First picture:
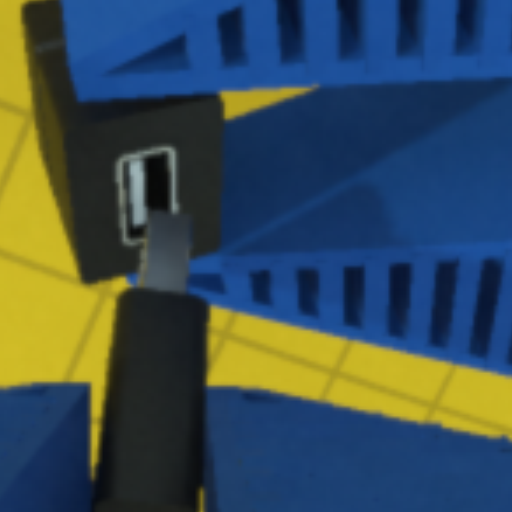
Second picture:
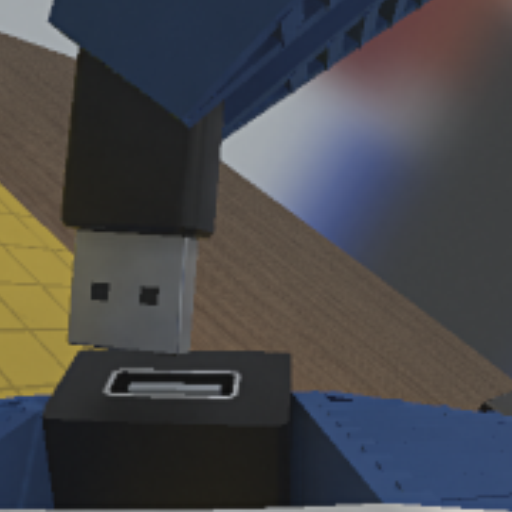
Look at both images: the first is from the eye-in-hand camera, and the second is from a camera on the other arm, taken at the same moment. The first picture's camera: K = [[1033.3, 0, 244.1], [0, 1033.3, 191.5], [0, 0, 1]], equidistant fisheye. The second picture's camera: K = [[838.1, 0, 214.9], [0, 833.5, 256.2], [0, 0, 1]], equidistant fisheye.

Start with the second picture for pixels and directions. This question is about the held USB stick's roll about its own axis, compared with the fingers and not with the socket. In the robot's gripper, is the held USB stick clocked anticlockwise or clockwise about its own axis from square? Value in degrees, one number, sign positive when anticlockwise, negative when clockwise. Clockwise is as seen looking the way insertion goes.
-8

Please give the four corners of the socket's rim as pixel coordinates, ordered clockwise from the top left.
(118, 371), (236, 373), (231, 396), (107, 393)

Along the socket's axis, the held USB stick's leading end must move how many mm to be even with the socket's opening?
4.1 mm

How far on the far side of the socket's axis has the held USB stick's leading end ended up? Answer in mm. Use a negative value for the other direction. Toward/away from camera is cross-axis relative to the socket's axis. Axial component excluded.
0.5

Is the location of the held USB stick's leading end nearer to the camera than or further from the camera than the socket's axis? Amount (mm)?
0.5 mm further

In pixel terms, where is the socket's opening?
(172, 383)

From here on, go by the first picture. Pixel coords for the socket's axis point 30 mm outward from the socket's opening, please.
(243, 427)

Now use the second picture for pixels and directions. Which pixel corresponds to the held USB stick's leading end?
(128, 349)

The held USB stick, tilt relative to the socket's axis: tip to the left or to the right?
left

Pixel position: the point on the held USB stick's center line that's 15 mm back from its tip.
(139, 203)

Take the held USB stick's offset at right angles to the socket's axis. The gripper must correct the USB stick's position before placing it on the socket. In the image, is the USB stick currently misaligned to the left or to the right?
To the left

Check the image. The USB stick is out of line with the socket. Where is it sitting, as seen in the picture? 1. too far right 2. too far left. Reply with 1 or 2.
2

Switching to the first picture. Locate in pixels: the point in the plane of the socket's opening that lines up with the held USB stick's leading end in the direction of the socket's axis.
(152, 224)

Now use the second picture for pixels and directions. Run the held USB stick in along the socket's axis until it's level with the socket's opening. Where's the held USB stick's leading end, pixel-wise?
(130, 384)

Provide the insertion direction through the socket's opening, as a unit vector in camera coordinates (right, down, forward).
[0.03, 0.95, 0.31]

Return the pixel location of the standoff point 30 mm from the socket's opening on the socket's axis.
(157, 93)

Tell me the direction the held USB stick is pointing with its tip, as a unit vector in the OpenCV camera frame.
[-0.08, 1.00, -0.03]

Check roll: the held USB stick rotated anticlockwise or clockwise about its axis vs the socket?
clockwise

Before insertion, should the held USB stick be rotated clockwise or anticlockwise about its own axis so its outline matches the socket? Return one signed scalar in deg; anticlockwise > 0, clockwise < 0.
9

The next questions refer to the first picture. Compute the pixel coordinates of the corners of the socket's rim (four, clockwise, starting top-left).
(121, 160), (170, 149), (172, 231), (127, 242)

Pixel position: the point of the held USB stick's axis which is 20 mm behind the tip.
(151, 400)

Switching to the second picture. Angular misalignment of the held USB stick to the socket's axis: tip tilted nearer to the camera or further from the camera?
nearer

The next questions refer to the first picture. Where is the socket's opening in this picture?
(148, 197)

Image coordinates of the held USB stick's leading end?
(163, 250)
